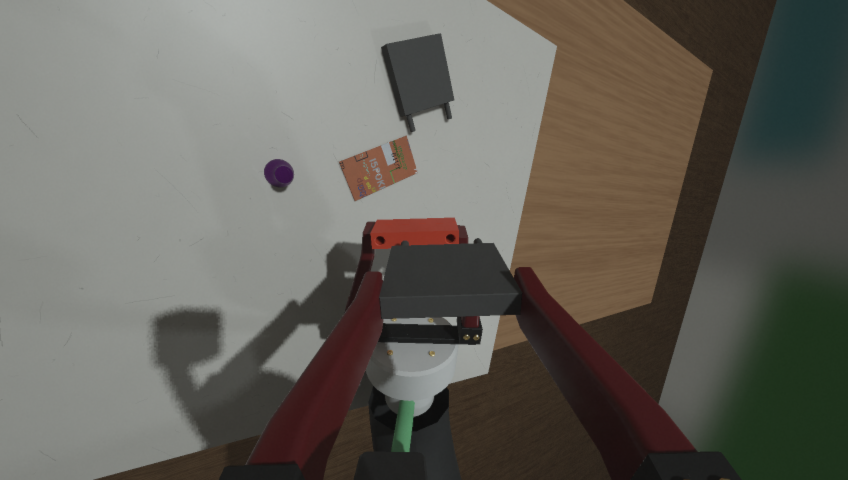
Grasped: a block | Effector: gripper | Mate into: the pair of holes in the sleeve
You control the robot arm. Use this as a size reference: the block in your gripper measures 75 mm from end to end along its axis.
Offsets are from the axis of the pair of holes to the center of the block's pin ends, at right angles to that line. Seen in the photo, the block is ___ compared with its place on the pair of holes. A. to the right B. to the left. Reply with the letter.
A
